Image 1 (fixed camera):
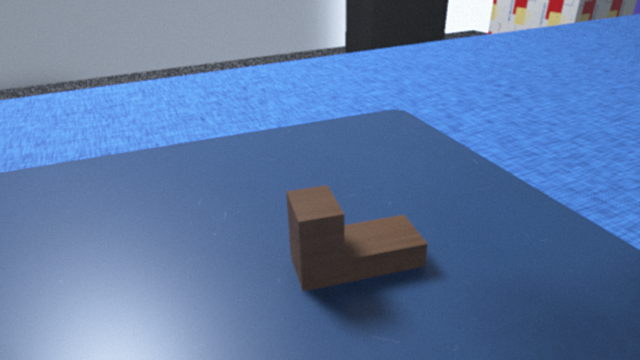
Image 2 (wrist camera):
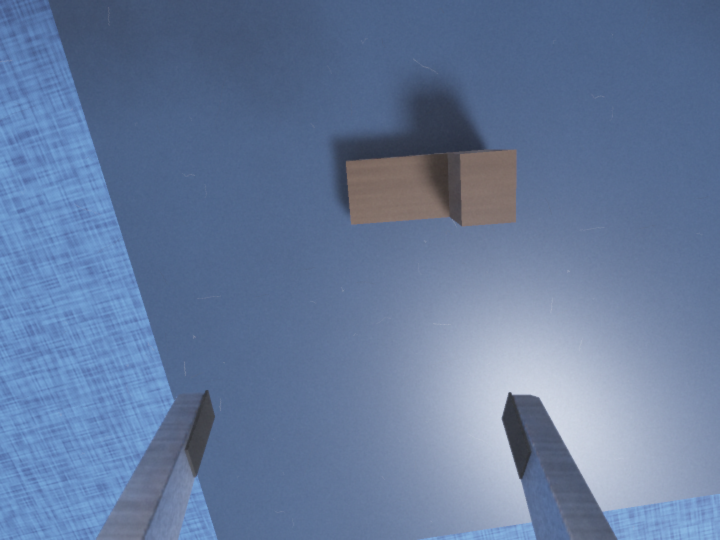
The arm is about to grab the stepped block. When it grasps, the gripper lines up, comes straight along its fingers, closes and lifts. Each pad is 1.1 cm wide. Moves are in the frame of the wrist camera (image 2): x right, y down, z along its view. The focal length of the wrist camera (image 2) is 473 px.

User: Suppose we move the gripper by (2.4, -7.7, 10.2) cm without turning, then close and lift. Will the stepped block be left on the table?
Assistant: Yes
